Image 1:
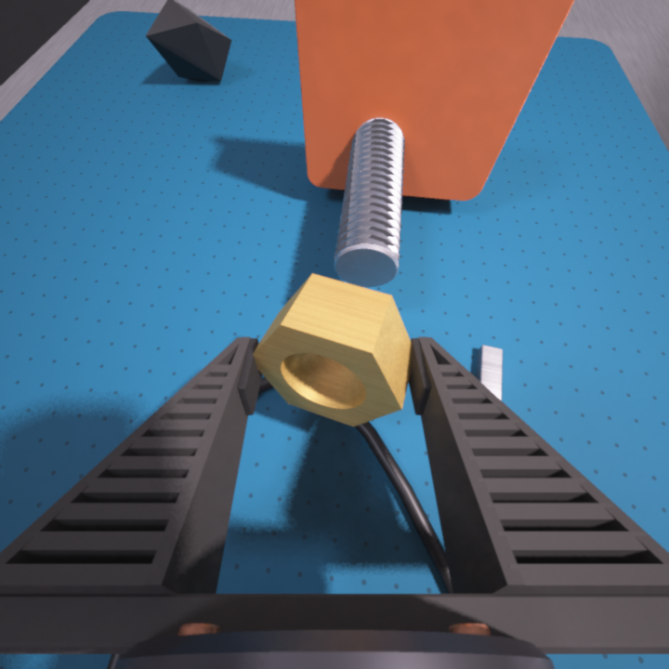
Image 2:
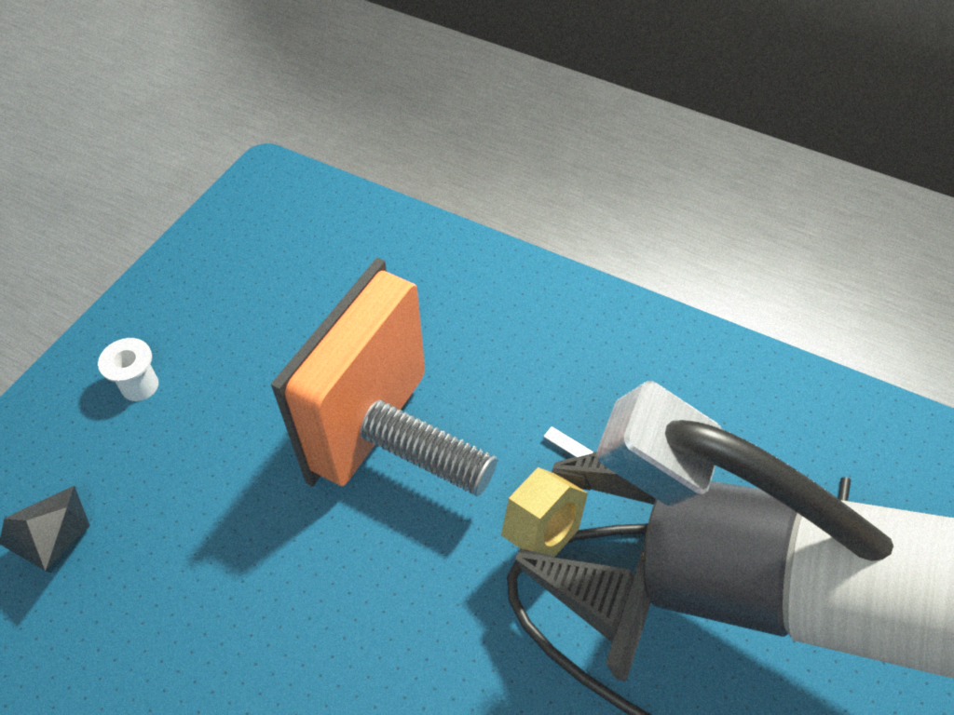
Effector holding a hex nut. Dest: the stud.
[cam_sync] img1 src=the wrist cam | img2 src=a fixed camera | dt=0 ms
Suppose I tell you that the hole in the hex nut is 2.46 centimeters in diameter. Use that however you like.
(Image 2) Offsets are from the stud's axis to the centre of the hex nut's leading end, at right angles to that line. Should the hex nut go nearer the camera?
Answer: No
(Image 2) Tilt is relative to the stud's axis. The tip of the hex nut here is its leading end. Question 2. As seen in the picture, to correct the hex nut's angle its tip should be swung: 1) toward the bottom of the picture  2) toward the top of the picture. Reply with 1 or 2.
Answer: 1
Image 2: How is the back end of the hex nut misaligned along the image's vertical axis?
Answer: Tilted down
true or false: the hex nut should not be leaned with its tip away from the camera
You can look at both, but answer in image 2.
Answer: true
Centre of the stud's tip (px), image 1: (365, 269)
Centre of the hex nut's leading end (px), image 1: (345, 330)
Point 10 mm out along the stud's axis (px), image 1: (363, 292)
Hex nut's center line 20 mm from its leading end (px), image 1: (322, 381)
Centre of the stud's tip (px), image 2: (487, 477)
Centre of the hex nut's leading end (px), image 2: (529, 504)
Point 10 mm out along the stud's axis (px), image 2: (503, 485)
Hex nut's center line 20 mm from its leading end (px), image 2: (559, 523)
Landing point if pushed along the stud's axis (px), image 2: (482, 480)
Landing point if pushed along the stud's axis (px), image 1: (353, 262)
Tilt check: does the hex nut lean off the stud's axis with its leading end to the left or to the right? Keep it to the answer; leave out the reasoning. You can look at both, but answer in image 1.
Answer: Right
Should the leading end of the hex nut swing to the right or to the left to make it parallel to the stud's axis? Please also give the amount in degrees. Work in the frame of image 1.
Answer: Left, 12°
